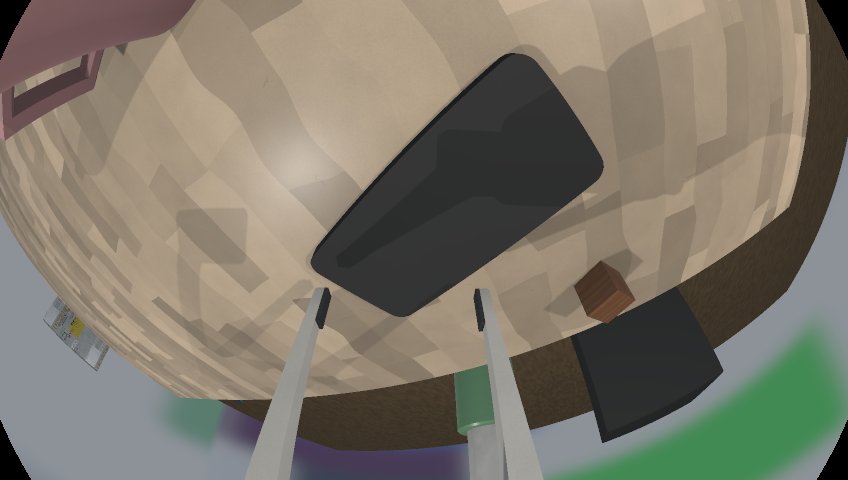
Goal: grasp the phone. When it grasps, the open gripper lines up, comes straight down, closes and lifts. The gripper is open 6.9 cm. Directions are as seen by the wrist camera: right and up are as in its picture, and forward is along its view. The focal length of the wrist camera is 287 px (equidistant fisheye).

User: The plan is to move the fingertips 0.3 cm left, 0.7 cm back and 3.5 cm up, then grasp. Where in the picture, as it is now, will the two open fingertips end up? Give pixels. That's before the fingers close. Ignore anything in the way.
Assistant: [319, 217] and [471, 216]

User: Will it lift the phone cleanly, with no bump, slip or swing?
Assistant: No

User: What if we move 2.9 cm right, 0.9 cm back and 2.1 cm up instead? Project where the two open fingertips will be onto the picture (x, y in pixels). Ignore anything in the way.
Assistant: [385, 250] and [539, 249]

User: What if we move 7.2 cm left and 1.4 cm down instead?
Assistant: [218, 307] and [325, 318]
